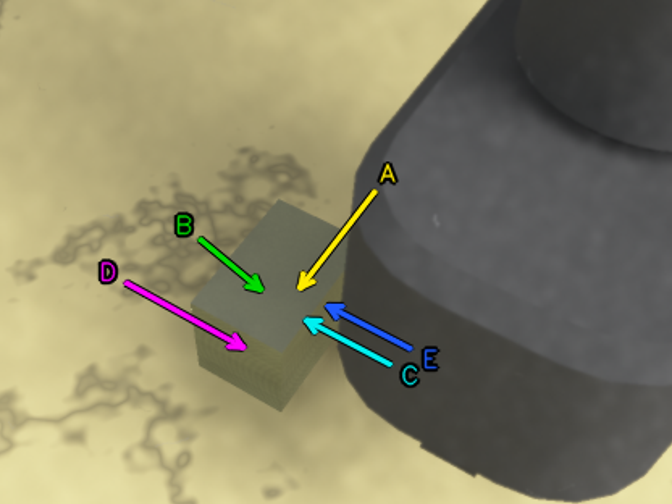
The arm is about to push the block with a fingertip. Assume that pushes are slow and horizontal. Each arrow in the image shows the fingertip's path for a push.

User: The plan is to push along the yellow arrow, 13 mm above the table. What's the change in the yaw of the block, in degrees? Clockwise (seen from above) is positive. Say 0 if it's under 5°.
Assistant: 0
